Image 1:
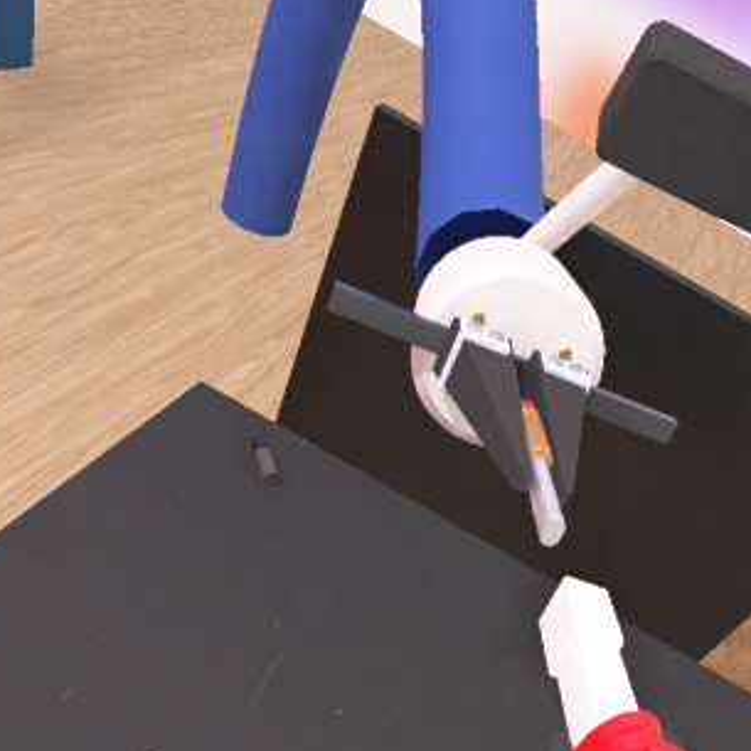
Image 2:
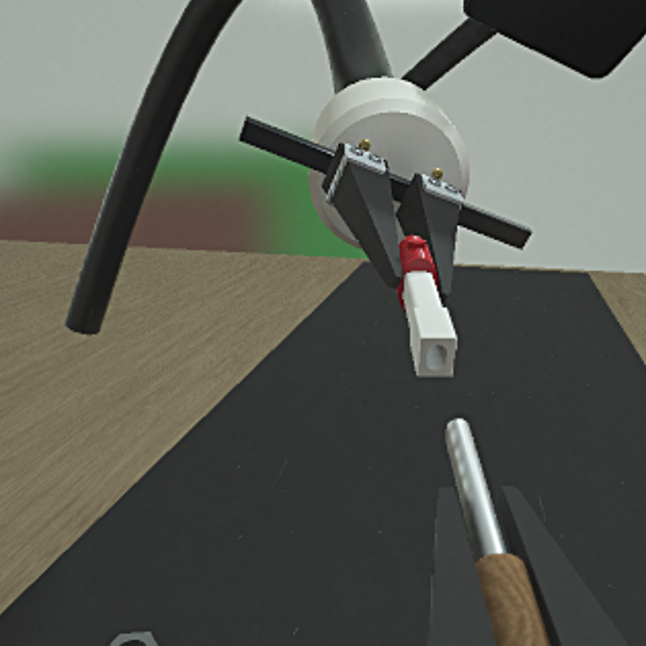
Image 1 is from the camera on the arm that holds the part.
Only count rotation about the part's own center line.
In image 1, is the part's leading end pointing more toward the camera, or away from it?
Away

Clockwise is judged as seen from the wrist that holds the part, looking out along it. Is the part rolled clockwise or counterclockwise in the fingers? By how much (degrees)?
Clockwise, 22 deg
